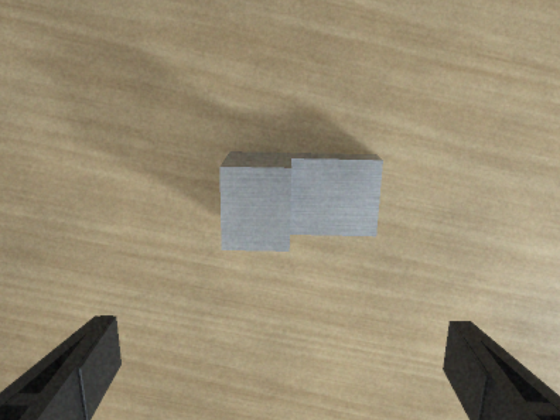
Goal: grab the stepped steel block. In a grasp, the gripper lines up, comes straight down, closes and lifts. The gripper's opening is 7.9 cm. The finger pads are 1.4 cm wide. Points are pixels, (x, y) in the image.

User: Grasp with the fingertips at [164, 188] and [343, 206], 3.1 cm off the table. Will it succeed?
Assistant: Yes.
